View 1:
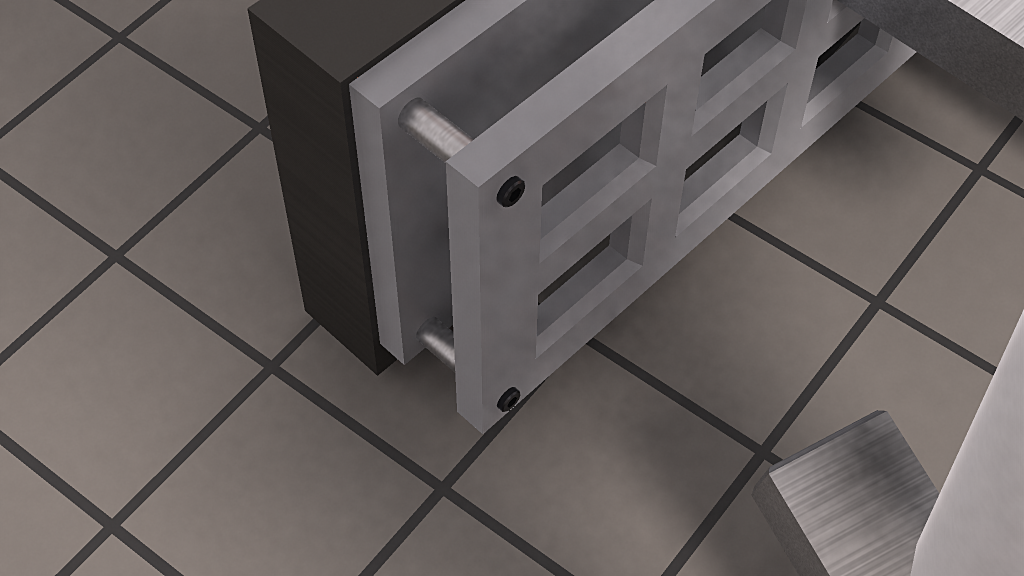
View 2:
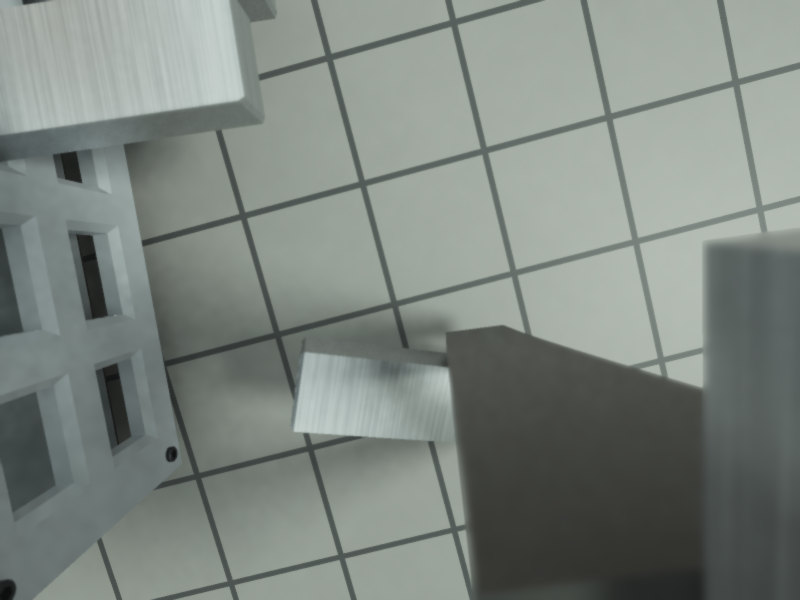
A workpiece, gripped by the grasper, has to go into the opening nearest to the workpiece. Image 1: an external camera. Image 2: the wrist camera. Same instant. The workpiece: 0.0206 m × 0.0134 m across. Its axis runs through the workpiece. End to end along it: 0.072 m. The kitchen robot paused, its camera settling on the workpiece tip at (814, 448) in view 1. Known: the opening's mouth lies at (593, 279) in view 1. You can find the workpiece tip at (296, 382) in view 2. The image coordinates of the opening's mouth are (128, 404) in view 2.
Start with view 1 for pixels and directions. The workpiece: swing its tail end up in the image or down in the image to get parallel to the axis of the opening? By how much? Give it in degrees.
up, 20 deg
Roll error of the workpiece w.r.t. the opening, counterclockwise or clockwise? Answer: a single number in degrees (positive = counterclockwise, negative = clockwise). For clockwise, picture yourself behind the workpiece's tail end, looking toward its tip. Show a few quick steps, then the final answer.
Across its tip, its midline runs from (761, 476) to (866, 420)
Matched to the opening, that would run from (763, 474) to (864, 422)
So it's rolled about 6° counterclockwise
=> +6
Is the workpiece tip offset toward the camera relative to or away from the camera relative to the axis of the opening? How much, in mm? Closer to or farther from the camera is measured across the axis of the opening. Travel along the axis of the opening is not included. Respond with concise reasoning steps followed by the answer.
View 1: tip at (814, 448), opening at (593, 279)
View 2: tip at (296, 382), opening at (128, 404)
Let g be the gap along the axis, d the offset away from view 1's camera, and s the offset downward in view 1
s ≈ -0.9 mm
In view 1 it looks 41.8 mm out along the axis: 0.94 g + 0.35 d = 41.8
In view 2 it looks -0.2 mm across the axis (down is positive): -0.67 d + 0.74 s = -0.2
Solving: g = 44.7 mm, d = -0.7 mm
=> toward, 0.7 mm
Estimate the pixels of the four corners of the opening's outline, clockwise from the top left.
(546, 294), (642, 212), (635, 266), (544, 345)
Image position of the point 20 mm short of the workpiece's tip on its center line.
(886, 566)
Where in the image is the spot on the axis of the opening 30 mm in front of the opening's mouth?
(735, 392)
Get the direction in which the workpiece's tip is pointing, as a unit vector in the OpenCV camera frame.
[-0.47, -0.83, 0.30]
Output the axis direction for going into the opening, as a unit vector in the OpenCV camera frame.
[-0.71, -0.59, 0.39]
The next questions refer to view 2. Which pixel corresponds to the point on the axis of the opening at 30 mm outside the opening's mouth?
(240, 389)
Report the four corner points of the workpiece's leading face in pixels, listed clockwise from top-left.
(301, 340), (300, 354), (290, 426), (292, 406)
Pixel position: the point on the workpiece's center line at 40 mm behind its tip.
(443, 395)
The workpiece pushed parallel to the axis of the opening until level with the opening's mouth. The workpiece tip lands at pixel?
(125, 404)
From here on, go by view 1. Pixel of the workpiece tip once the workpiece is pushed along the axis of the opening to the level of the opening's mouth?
(595, 274)
